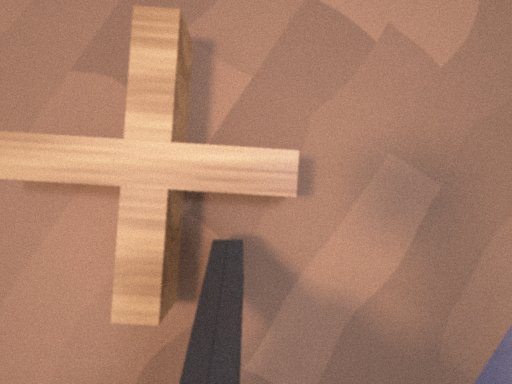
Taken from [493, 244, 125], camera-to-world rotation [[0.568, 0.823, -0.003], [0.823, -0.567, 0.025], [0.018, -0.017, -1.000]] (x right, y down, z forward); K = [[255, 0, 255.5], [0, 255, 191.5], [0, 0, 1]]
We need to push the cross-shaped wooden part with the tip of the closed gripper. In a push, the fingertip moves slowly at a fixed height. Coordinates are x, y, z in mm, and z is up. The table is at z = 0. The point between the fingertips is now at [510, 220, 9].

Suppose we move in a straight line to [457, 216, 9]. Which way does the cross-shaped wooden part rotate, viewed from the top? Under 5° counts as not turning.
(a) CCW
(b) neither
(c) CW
b

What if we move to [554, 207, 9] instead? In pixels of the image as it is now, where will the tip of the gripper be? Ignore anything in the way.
[261, 355]

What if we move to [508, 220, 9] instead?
[226, 255]

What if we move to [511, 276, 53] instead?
[381, 184]

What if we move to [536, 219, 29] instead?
[261, 329]
